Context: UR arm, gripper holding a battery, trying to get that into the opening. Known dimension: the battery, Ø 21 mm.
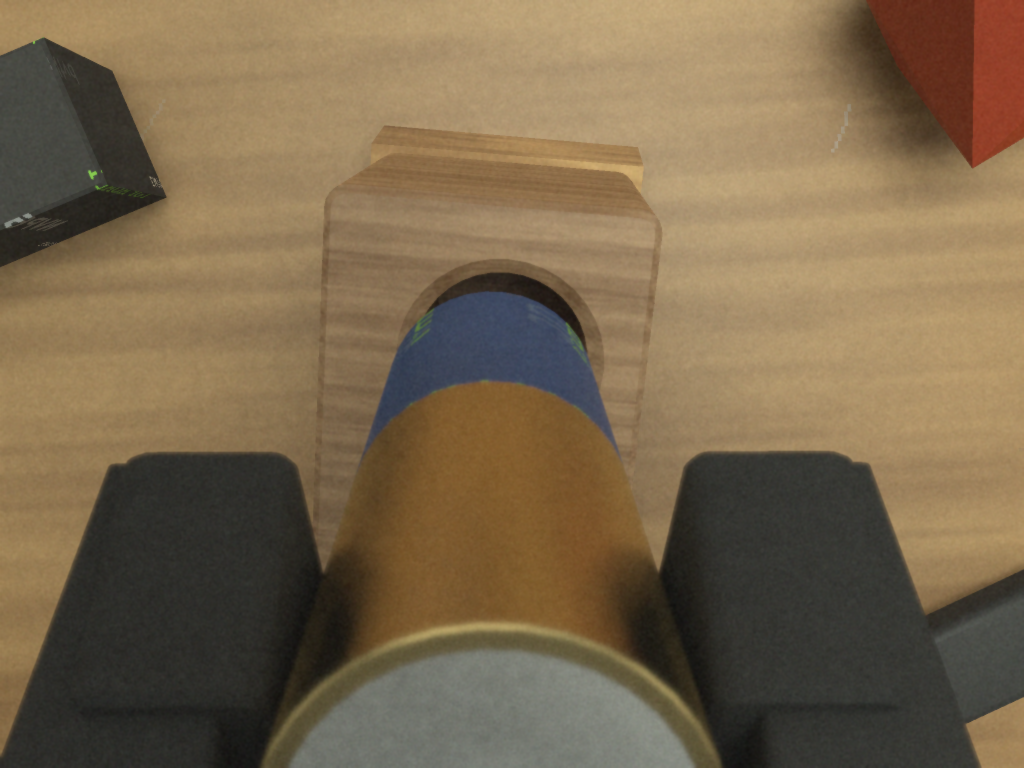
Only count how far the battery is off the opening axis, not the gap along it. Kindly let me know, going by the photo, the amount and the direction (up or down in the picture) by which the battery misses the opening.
Up, 4 mm
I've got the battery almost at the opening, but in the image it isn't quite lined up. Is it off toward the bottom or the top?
top
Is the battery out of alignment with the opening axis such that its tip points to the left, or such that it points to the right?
left
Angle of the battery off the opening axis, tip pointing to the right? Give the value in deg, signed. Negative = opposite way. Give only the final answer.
-2.5
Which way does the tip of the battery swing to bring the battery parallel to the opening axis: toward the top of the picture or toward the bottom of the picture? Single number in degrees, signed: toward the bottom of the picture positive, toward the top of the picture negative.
-0.1
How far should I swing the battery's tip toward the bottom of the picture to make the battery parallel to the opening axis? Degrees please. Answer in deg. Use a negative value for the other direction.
-0.1
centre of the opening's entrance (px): (499, 362)
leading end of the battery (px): (491, 391)
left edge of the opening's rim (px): (412, 361)
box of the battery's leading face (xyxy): [388, 291, 593, 487]
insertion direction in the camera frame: [0.03, -0.28, 0.96]
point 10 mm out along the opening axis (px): (496, 384)
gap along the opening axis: 25 mm
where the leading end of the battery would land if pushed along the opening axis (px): (500, 334)
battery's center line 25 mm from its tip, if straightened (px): (477, 479)
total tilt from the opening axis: 2.6 deg
